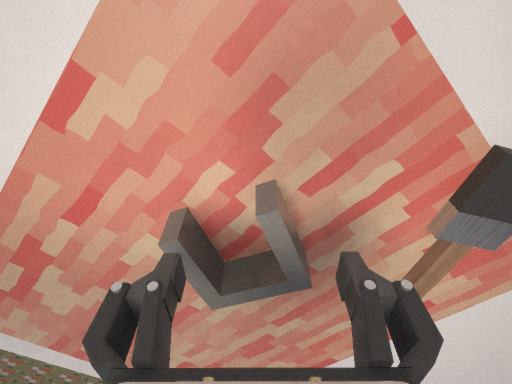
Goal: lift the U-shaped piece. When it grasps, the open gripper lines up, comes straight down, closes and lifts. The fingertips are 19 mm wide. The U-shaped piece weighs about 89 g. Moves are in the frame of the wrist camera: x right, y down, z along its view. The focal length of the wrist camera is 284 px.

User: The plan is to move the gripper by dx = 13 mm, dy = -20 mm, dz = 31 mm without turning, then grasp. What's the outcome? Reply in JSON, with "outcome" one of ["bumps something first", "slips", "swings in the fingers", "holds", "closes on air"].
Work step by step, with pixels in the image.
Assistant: Open fingertips: (217, 220) and (343, 218)
Their height above the table: 30 mm
Way in: clear.
The fingers overlap it by 3 mm from their tips.
Width at the pads: 18 mm
Once gripped, the pads press on it head-on.
Weight: about 89 g
Center of mass: (245, 256), 51 mm horizontally from the middle of where it's gripped
The pads can hold that.
Answer: {"outcome": "holds"}

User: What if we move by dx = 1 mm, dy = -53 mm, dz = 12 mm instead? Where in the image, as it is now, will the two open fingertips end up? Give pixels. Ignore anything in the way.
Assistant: (190, 163) and (332, 161)

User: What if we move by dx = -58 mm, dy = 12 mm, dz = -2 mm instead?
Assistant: (64, 291) and (220, 290)

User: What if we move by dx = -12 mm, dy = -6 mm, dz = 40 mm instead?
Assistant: (180, 241) and (300, 240)

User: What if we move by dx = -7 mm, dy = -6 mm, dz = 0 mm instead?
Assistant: (168, 254) and (323, 252)

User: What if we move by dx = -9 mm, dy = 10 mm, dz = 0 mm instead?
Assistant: (166, 285) and (320, 284)

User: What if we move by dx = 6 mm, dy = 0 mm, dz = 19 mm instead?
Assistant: (202, 257) and (338, 256)

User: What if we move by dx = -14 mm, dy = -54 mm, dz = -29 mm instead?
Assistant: (129, 150) and (322, 148)
